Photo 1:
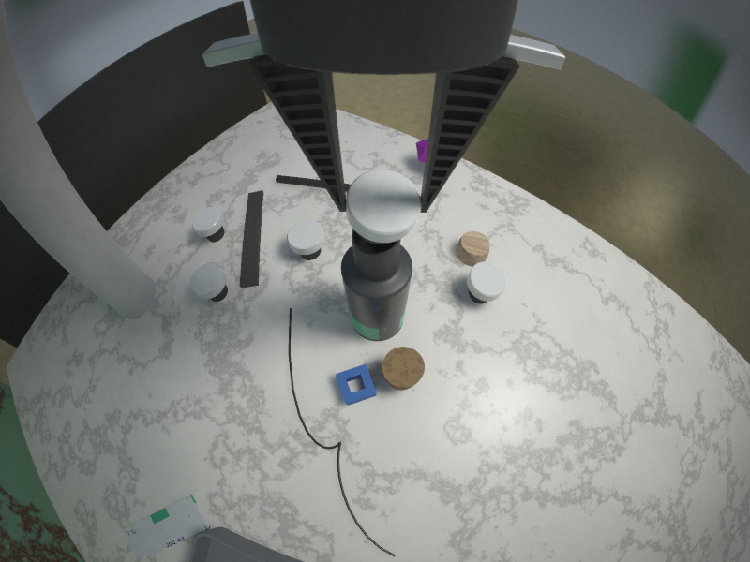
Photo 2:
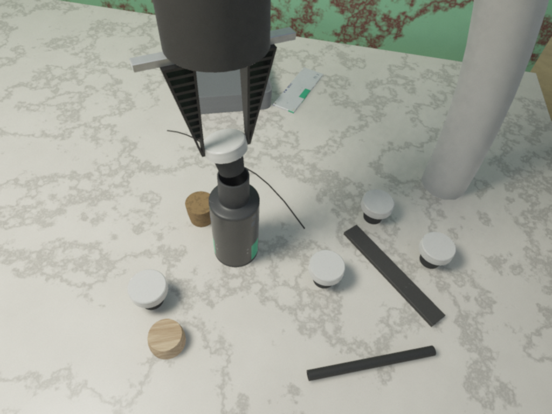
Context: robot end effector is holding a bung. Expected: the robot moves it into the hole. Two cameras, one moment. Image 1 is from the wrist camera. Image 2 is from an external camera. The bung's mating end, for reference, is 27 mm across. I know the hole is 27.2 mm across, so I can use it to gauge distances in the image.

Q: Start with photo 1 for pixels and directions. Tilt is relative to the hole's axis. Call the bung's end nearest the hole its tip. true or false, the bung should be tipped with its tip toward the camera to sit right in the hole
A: true
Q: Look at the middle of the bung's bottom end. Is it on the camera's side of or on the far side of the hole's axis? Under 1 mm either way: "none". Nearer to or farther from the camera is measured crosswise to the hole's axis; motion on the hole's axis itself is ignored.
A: none
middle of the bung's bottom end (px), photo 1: (378,226)
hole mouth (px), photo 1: (376,234)
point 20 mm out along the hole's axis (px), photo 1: (375,212)
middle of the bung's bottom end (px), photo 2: (231,169)
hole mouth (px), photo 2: (233,175)
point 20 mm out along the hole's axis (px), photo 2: (232,159)
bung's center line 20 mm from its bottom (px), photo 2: (226,151)
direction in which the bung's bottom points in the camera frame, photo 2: [0.15, 0.74, 0.66]
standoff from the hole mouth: 7.9 mm
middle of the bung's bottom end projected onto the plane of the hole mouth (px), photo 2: (232,175)
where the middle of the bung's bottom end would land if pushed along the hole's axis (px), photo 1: (378,234)
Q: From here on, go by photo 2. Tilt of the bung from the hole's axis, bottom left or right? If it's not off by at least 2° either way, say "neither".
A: right
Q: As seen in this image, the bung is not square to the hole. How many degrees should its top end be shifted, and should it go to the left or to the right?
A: 10.6 degrees, to the right
